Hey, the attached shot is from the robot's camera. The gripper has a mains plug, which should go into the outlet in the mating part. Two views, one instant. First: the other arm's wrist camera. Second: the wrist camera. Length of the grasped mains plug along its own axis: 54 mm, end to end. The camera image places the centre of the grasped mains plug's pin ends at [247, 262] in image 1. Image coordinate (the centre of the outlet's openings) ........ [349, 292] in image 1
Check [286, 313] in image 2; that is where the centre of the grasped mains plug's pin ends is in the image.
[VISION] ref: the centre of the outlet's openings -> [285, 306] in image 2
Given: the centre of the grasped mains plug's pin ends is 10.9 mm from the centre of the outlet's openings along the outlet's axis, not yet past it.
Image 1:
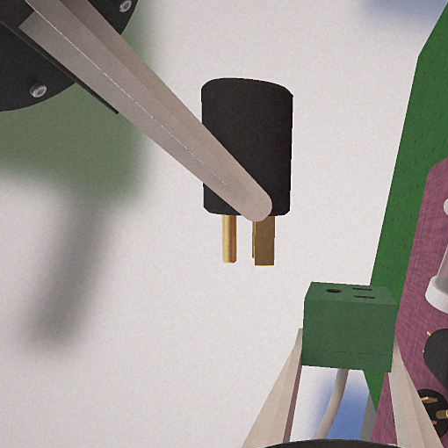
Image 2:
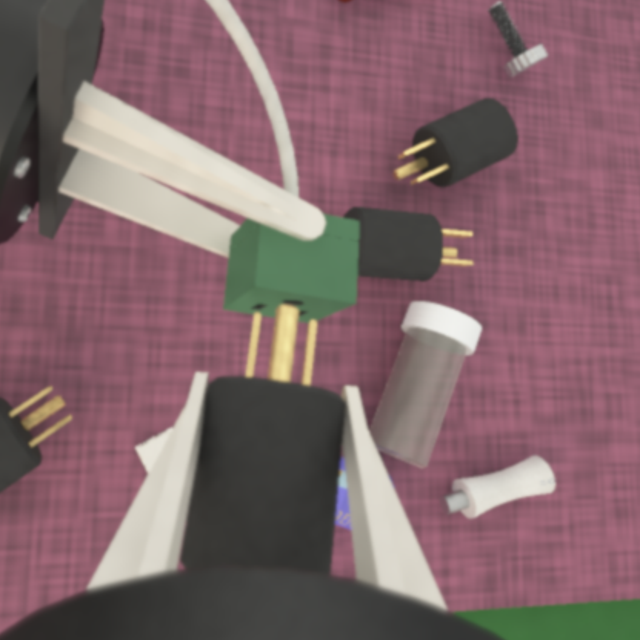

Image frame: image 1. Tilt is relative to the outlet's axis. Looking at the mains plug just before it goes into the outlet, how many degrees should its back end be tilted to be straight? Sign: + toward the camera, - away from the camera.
-3°
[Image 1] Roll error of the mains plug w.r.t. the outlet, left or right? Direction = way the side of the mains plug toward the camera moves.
Right
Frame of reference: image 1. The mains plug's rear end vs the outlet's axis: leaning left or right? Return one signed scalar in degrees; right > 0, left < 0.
-1
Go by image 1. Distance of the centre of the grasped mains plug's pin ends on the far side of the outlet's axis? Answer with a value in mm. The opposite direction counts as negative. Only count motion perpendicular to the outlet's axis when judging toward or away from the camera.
-8.9
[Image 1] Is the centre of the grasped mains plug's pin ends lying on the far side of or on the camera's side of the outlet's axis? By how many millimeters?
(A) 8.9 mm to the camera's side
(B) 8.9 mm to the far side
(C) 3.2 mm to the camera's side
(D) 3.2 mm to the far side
A
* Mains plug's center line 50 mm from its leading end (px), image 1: [247, 105]
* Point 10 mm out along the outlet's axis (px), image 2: [283, 341]
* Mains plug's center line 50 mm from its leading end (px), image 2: [256, 555]
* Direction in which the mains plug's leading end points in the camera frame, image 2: [0.15, -0.94, 0.32]
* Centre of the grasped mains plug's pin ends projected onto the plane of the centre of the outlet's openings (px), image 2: [289, 267]
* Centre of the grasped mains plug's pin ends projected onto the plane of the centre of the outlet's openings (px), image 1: [246, 293]
